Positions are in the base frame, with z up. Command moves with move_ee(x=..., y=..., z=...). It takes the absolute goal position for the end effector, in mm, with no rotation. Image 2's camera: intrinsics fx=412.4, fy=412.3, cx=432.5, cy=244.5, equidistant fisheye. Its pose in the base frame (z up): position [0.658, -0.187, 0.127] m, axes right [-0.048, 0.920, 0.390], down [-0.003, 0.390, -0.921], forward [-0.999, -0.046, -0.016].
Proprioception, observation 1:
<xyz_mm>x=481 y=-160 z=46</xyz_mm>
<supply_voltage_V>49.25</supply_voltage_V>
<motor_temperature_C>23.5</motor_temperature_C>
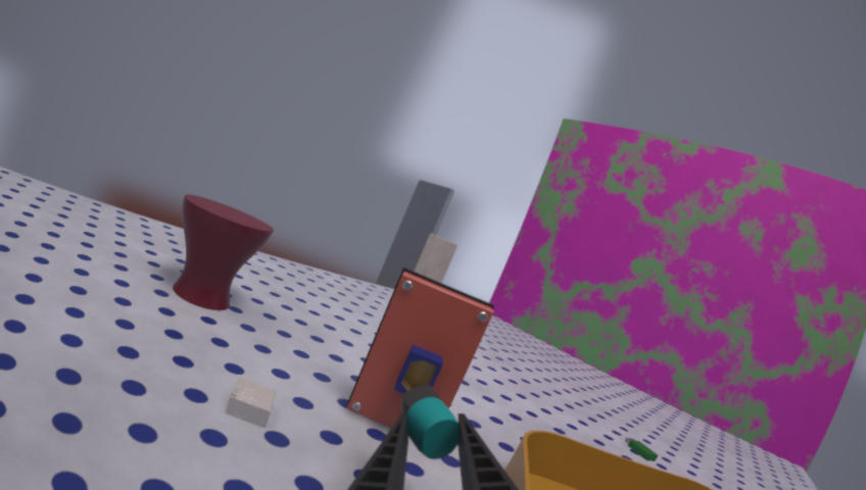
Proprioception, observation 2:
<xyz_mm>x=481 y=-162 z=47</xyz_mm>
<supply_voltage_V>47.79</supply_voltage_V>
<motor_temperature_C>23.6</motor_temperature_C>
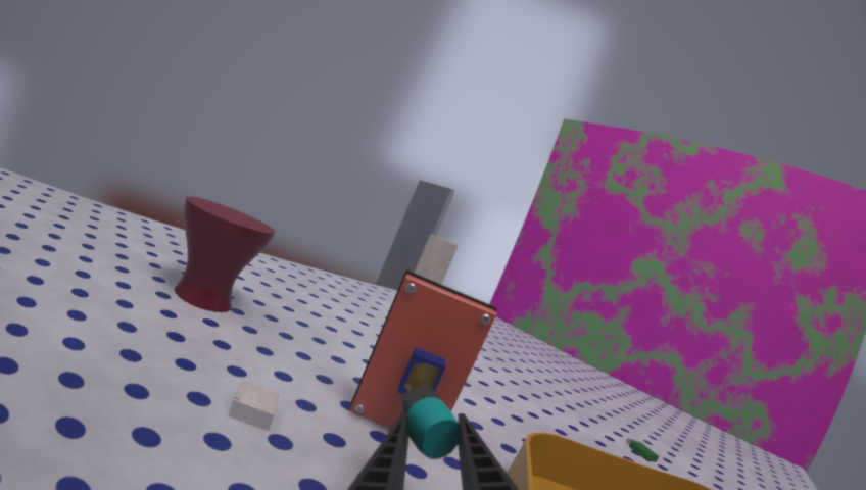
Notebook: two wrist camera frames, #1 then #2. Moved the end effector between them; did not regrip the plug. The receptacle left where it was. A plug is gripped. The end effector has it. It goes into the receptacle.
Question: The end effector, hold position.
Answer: move_ee(x=481, y=-162, z=47)
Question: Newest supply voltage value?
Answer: 47.79 V
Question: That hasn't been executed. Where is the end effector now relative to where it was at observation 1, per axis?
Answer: x=0 y=-2 z=1
